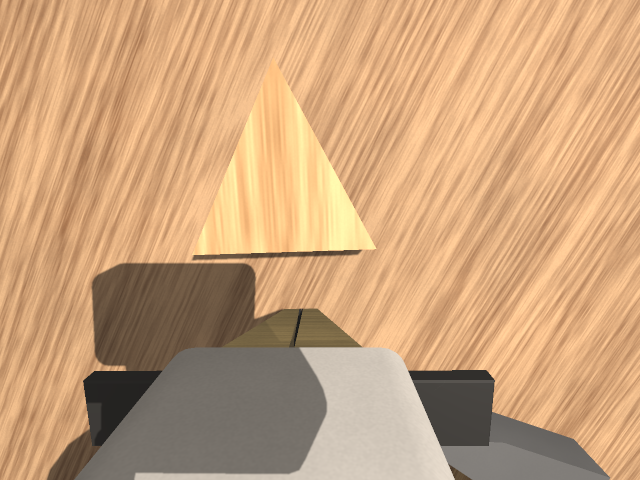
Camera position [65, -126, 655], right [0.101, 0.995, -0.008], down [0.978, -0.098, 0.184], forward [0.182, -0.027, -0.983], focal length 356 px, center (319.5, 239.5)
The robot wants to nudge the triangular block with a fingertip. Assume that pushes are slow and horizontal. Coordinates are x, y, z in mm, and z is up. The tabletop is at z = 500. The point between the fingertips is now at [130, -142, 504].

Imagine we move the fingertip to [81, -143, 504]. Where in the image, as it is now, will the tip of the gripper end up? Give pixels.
[286, 215]

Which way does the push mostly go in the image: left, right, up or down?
up

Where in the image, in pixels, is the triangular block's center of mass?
[282, 190]

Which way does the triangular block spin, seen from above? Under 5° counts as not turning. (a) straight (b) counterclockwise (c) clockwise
a
